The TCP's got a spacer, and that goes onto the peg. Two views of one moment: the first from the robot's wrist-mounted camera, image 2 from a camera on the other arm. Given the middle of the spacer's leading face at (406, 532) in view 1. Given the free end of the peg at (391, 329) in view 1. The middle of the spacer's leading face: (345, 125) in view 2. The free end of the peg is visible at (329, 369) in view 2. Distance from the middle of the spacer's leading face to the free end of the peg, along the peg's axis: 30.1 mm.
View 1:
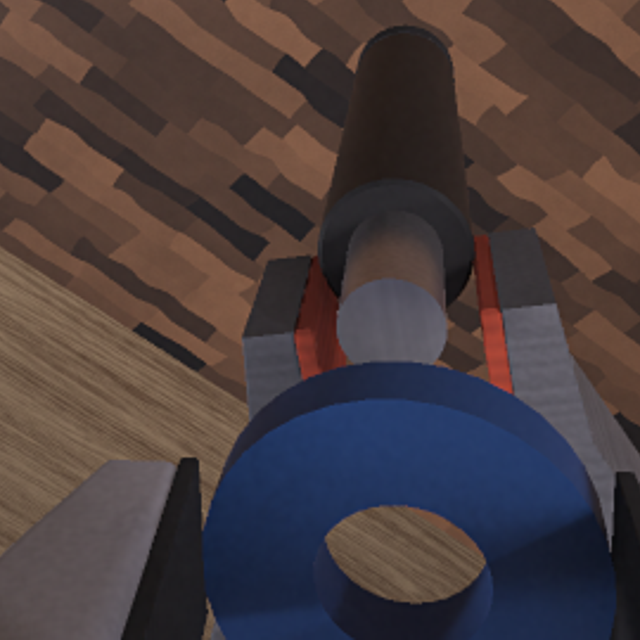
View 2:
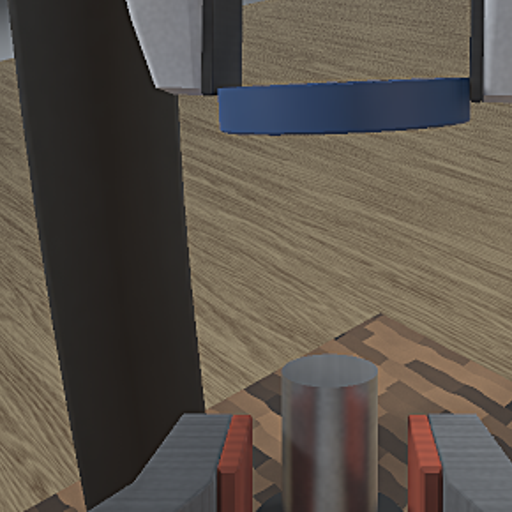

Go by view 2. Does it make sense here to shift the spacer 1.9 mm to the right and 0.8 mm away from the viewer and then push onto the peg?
No. That move goes the wrong way. Swing the spacer's back end 3° to the right, pivoting on its leading end. Shift the spacer 1.9 mm to the left and 0.8 mm away from the viewer. Then slide it straight on.
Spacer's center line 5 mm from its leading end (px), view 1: (402, 580)
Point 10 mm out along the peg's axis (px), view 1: (388, 381)
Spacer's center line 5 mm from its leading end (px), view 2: (343, 84)
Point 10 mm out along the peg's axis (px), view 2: (329, 288)
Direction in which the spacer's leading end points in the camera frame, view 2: [0.04, 1.00, 0.01]
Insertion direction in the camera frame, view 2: [0.00, 1.00, 0.01]
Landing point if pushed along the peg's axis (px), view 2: (344, 372)
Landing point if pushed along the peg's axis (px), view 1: (409, 334)
